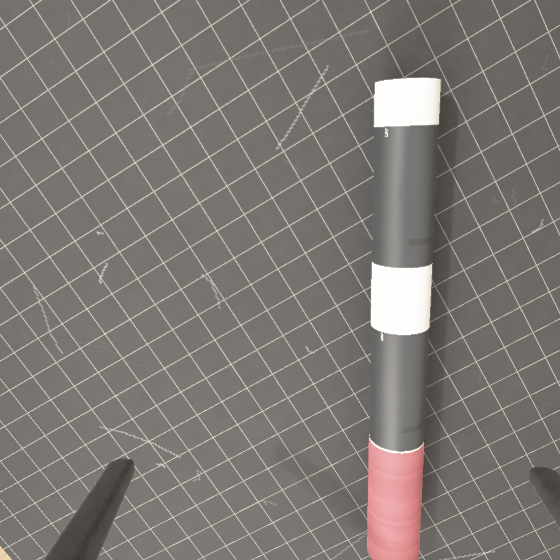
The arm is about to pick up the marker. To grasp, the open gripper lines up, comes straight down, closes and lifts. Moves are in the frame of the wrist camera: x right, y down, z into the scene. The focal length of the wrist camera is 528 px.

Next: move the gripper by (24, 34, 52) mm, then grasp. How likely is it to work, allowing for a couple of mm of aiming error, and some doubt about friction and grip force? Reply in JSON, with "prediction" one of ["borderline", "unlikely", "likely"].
{"prediction": "likely"}

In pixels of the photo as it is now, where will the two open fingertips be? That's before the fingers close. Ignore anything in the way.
(255, 516) and (526, 522)
